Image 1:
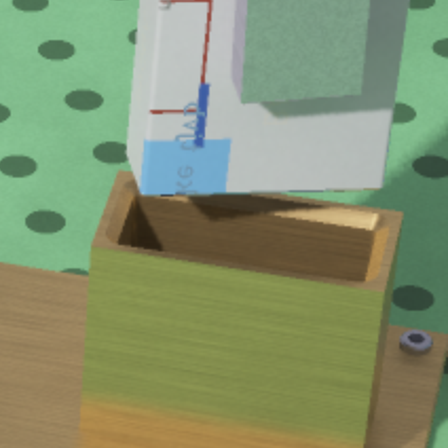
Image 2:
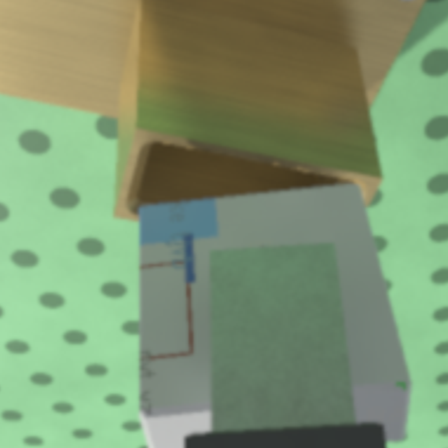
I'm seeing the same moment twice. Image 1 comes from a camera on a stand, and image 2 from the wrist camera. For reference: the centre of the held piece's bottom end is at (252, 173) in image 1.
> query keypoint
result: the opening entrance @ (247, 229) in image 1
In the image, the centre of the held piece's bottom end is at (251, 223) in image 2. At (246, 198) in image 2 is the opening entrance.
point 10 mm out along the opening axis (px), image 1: (252, 180)
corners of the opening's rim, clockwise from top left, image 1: (135, 184), (378, 220), (365, 275), (116, 237)
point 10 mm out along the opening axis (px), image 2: (249, 236)
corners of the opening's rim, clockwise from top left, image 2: (151, 147), (358, 188), (328, 242), (134, 208)
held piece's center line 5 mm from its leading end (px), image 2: (254, 241)
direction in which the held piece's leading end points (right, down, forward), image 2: [-0.09, -0.76, 0.65]
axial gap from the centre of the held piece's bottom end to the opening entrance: 9.3 mm
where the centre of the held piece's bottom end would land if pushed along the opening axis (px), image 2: (249, 187)
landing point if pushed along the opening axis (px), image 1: (248, 219)
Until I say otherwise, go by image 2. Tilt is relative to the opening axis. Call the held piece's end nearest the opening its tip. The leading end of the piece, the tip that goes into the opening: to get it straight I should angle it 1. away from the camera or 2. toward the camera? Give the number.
2
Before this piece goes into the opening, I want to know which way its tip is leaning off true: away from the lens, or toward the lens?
Away from the lens
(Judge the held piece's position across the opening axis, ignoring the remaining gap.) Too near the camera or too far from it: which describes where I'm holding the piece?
Too near the camera.
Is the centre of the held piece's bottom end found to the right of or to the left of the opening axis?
right
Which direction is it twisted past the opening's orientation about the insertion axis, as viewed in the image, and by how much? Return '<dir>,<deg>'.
counterclockwise,21
